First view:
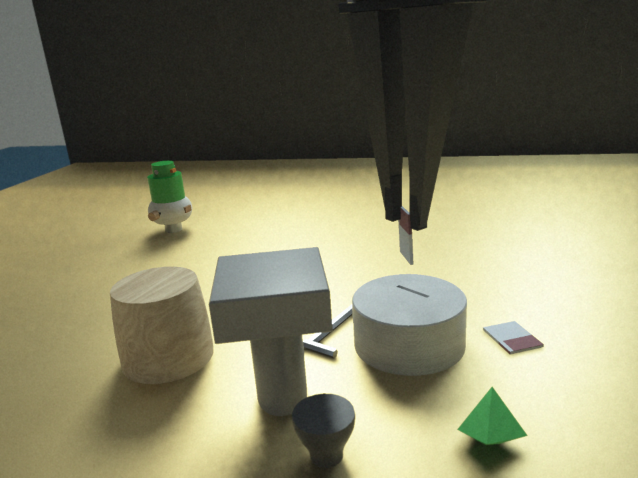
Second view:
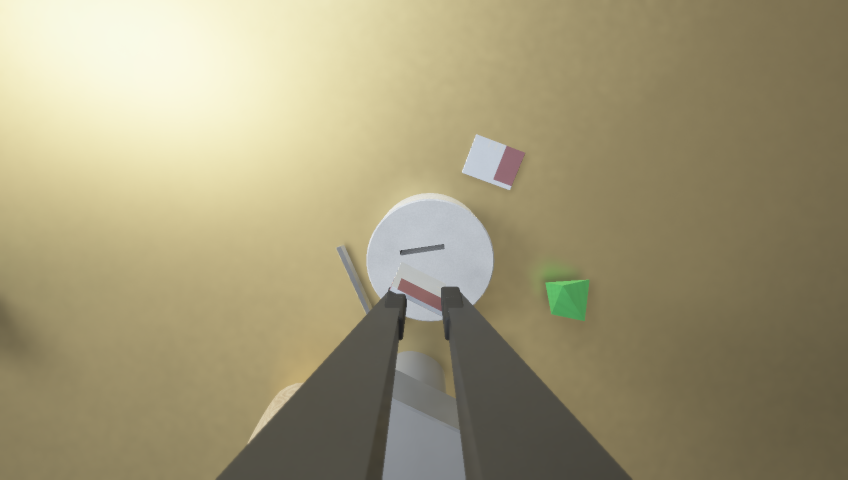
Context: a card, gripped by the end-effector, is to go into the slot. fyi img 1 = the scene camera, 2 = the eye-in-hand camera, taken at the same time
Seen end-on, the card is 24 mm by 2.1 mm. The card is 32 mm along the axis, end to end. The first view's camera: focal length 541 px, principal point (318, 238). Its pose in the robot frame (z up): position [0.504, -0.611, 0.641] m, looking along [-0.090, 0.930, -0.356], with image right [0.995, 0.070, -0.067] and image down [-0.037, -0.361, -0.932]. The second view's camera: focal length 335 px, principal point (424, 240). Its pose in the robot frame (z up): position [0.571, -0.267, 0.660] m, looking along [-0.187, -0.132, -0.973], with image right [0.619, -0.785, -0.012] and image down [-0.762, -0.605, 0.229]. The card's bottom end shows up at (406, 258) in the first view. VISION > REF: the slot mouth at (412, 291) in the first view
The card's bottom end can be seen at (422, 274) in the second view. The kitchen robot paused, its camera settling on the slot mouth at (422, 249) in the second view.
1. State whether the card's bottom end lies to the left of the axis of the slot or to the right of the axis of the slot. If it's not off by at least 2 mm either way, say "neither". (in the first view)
Left

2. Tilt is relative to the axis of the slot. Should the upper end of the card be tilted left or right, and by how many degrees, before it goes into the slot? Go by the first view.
Right, 2.1 degrees

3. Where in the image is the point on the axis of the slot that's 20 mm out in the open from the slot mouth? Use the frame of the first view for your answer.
(412, 262)

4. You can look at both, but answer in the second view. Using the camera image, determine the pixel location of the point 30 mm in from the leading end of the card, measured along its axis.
(418, 299)

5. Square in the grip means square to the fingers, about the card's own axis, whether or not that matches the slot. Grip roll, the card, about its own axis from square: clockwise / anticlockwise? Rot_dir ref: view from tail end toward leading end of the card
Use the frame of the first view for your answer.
Clockwise

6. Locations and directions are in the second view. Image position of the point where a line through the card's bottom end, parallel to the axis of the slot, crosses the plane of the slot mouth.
(423, 259)

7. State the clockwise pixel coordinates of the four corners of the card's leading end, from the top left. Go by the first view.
(399, 252), (403, 251), (413, 264), (410, 265)

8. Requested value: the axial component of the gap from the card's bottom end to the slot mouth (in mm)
25.1 mm

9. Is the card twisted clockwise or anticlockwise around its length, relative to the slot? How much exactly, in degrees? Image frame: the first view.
Clockwise, 35.9°

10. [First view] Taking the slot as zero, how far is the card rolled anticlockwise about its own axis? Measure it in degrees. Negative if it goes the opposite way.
-35.9

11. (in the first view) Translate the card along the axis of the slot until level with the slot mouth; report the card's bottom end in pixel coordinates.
(406, 294)

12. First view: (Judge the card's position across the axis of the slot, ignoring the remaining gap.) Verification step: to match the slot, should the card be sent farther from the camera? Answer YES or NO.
YES

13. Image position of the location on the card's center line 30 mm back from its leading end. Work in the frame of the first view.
(404, 212)

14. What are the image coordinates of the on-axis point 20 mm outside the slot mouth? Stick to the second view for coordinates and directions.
(421, 260)

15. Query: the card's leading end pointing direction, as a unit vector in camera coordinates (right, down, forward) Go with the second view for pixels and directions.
[0.06, -0.23, 0.97]
